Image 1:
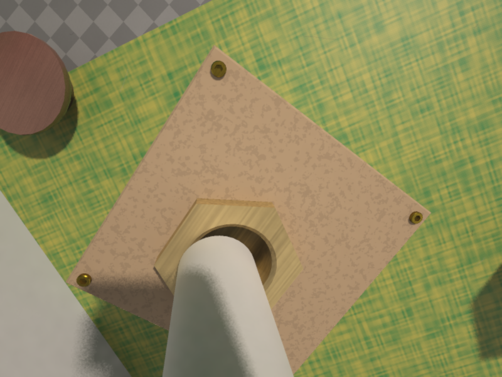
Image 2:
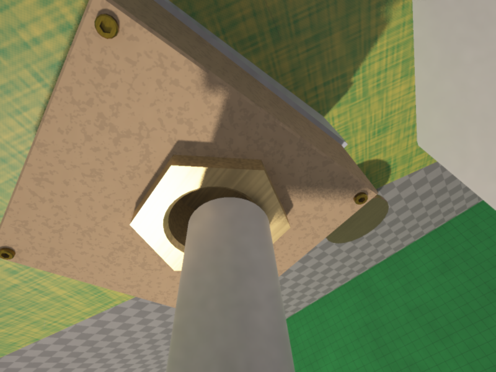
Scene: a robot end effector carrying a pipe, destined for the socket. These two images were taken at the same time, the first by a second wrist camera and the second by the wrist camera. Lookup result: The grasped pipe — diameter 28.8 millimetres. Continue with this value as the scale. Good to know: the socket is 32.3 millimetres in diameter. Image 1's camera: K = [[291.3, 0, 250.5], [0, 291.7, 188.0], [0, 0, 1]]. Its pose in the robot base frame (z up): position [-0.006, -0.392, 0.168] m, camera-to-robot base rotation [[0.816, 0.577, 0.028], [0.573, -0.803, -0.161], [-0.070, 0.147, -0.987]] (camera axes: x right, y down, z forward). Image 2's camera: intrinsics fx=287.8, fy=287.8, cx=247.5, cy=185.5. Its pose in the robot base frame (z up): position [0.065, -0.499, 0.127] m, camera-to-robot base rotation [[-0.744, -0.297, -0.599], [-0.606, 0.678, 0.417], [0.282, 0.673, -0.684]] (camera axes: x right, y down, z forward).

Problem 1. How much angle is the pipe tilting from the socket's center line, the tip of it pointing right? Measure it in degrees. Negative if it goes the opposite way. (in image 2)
+3
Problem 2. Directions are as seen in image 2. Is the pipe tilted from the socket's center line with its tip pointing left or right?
right
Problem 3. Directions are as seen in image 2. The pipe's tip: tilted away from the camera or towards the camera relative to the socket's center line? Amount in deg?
0°
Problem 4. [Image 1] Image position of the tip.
(217, 271)
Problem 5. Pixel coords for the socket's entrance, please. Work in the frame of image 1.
(231, 267)
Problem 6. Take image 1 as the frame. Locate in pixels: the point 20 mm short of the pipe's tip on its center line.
(220, 305)
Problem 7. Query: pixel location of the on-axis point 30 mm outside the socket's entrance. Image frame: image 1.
(236, 322)
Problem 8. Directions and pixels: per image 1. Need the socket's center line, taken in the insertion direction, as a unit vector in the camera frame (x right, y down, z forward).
[-0.11, -0.27, 0.96]
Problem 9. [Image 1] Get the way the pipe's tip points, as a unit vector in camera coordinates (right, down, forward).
[-0.16, -0.27, 0.95]
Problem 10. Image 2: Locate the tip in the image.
(229, 229)
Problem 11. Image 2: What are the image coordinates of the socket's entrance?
(213, 226)
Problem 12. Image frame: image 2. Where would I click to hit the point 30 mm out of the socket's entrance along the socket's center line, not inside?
(215, 302)
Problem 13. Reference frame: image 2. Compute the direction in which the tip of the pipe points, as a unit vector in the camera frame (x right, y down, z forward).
[-0.06, -0.59, 0.80]
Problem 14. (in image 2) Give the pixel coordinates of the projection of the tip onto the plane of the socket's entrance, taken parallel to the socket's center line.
(228, 225)
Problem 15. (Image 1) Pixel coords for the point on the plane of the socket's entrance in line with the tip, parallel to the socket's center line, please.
(217, 268)
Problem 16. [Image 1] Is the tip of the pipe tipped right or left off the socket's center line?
left
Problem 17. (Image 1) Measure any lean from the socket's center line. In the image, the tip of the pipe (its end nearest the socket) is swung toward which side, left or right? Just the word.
left
